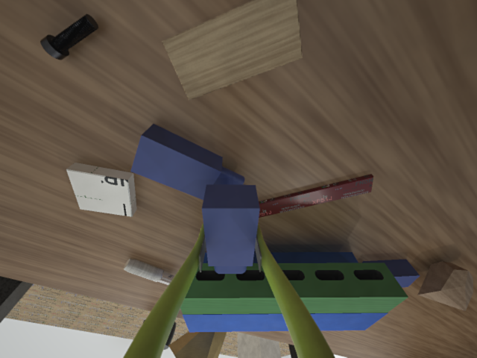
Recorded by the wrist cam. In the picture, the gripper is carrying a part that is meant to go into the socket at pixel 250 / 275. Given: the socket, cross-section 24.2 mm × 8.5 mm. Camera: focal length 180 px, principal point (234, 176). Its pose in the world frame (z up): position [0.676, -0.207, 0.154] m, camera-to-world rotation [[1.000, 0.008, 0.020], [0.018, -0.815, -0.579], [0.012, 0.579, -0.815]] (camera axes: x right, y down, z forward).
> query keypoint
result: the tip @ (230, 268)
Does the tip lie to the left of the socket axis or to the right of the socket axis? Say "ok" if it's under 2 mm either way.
Left

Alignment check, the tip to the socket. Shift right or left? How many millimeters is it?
16 mm right

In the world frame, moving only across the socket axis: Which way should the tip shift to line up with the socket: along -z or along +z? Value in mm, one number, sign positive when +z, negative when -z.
-5

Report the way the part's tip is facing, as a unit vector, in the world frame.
[0.00, -1.00, 0.03]

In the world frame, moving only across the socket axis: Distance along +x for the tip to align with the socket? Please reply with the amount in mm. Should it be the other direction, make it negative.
17

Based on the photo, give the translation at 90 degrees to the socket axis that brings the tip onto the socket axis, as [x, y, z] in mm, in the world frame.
[16.8, 0.0, -5.1]

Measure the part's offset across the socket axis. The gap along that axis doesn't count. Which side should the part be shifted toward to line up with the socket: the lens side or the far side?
the far side

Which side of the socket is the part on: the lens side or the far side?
the lens side

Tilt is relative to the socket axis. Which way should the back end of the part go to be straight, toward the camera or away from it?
Toward the camera, by 2°.

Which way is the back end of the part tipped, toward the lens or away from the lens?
Away from the lens

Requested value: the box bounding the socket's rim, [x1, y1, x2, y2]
[236, 270, 264, 280]

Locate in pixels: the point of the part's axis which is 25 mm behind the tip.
(230, 248)

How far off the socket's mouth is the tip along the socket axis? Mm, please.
21 mm

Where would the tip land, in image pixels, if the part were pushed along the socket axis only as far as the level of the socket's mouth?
(230, 281)
